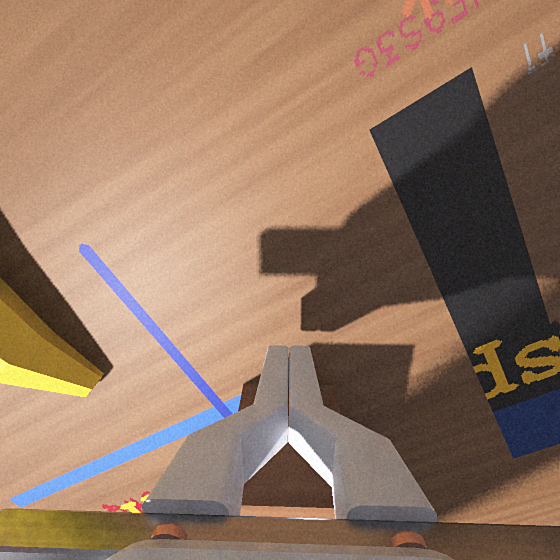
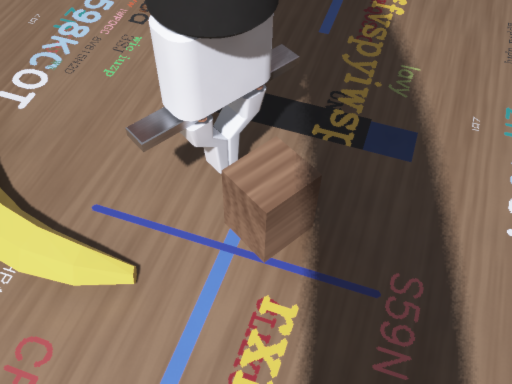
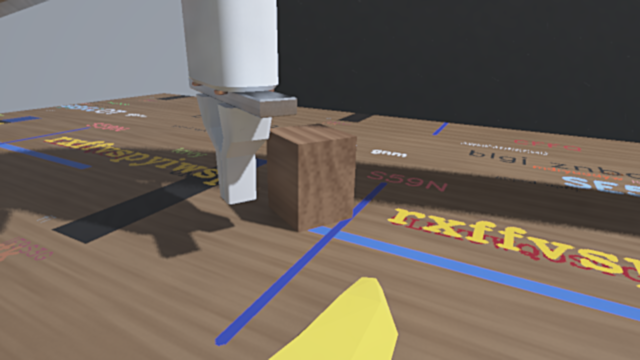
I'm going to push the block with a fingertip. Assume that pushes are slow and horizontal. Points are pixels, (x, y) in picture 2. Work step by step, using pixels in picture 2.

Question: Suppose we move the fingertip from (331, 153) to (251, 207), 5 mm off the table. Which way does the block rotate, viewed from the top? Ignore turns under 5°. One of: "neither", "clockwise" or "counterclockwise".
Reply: Center of mass: (270, 200)
Looking along the push, its line passes 12 mm right of the center of mass.
Pushing on the right turns it counterclockwise.
Answer: counterclockwise
